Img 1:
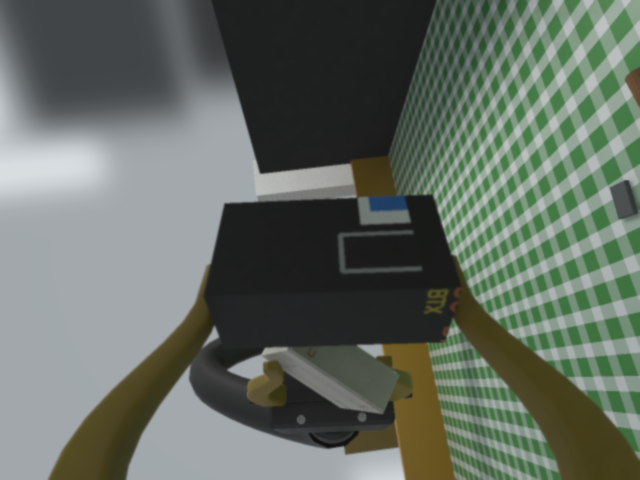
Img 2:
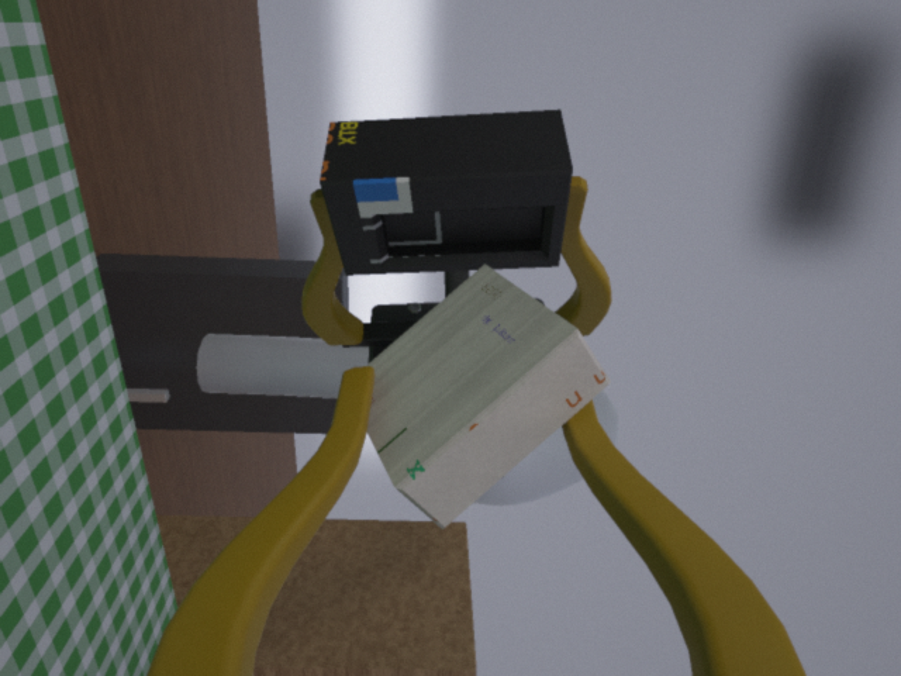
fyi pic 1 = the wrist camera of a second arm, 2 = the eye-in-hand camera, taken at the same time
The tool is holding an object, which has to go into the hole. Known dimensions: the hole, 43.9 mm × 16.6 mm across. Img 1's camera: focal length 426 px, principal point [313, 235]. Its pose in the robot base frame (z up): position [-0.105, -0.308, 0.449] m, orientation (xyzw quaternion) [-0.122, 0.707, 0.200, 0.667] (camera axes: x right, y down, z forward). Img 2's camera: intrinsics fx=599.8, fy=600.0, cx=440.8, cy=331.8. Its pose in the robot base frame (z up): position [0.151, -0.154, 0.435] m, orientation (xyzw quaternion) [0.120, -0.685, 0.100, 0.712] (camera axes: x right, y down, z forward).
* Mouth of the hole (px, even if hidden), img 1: [319, 307]
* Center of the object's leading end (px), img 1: [346, 362]
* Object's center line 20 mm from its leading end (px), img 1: [325, 364]
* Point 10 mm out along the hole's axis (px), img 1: [320, 325]
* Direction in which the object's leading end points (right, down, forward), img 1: [0.35, -0.30, -0.89]
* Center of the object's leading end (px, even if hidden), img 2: [431, 344]
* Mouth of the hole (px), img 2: [463, 238]
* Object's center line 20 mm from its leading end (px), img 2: [465, 384]
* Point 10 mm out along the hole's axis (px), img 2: [464, 265]
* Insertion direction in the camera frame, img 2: [0.00, -0.81, 0.59]
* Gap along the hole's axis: 35.4 mm
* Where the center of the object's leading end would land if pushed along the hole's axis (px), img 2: [432, 239]
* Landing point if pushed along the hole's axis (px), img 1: [346, 305]

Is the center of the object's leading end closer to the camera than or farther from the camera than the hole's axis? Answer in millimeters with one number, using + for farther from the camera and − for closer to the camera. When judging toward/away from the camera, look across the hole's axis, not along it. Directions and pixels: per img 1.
0.2

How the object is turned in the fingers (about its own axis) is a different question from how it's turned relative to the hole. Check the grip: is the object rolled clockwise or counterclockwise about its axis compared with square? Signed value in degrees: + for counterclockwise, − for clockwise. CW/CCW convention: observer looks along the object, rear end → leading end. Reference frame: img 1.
33

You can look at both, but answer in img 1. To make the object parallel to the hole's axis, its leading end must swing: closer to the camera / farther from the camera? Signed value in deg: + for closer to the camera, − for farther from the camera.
-27

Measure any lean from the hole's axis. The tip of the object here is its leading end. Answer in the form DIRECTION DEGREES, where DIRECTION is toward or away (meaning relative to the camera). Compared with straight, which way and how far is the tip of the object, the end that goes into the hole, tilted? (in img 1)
toward 27

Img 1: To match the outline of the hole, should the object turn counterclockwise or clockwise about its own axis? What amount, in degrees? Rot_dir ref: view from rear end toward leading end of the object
26° clockwise

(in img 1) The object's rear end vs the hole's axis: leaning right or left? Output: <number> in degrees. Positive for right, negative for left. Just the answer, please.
-24

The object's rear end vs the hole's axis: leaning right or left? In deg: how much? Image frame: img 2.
22° right
